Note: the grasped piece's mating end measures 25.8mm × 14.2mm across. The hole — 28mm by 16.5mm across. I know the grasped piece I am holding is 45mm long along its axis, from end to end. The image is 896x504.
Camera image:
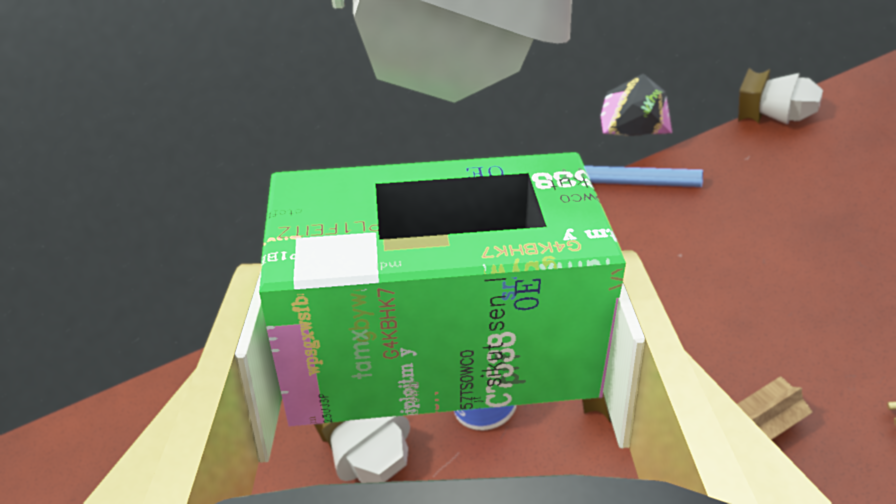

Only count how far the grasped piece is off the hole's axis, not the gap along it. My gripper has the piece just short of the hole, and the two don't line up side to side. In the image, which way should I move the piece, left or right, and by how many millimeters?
Right, 6.7 mm

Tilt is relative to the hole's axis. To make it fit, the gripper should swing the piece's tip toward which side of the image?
Right

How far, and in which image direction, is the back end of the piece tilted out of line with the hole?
21° to the right

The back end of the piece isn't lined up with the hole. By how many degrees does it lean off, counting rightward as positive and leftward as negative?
+21°

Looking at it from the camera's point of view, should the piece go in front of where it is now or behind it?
front

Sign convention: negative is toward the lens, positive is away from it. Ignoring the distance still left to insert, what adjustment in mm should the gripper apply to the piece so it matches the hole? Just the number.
-4.1

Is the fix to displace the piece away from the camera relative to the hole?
No

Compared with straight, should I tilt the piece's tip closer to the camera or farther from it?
Farther from the camera.
